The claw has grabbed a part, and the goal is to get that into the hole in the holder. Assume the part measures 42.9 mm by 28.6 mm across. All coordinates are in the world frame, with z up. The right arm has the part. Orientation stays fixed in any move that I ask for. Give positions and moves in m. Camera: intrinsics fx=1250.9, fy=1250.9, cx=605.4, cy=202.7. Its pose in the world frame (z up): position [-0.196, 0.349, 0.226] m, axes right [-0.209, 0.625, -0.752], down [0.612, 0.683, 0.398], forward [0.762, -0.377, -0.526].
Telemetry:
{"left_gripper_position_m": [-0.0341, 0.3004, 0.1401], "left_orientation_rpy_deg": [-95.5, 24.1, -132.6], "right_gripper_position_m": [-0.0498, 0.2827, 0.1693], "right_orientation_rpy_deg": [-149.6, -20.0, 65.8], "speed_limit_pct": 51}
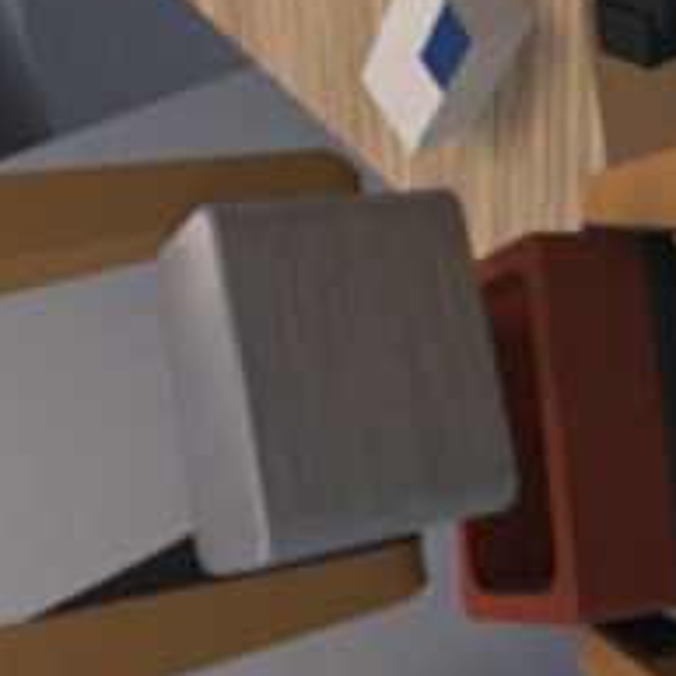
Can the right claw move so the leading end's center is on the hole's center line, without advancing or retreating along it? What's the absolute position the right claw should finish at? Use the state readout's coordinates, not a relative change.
[-0.0392, 0.2883, 0.1739]
